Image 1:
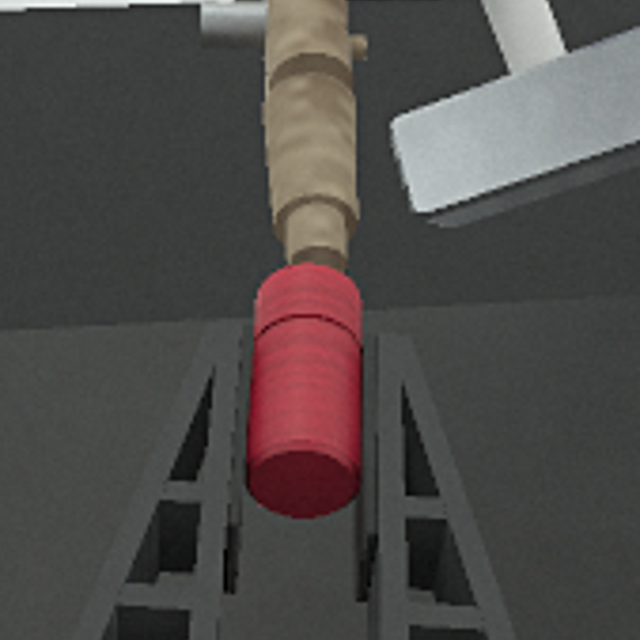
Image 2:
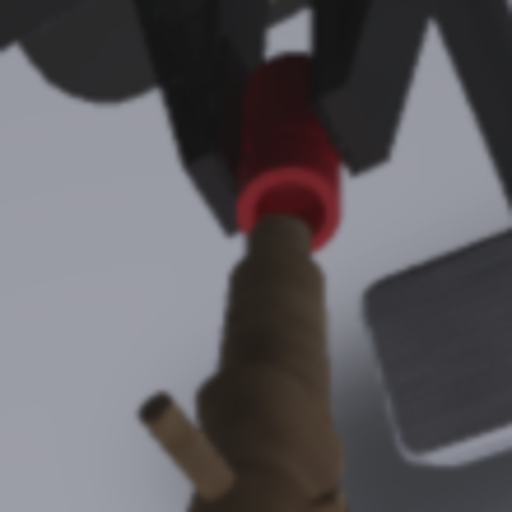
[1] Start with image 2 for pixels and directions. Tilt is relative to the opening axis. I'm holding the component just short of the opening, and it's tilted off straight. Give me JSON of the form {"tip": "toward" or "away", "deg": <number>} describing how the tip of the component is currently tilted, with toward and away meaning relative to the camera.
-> {"tip": "toward", "deg": 7}
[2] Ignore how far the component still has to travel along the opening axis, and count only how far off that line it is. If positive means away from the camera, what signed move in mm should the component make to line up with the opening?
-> +3.5 mm
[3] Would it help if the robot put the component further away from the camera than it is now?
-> Yes
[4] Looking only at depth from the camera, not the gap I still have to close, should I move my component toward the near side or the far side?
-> Toward the far side.
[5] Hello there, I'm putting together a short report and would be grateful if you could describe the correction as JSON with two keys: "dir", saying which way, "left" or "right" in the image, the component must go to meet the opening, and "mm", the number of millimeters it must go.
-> {"dir": "right", "mm": 0.9}
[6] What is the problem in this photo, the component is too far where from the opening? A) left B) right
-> A
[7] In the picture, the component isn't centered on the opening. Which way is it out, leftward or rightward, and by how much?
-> Leftward, 0.9 mm
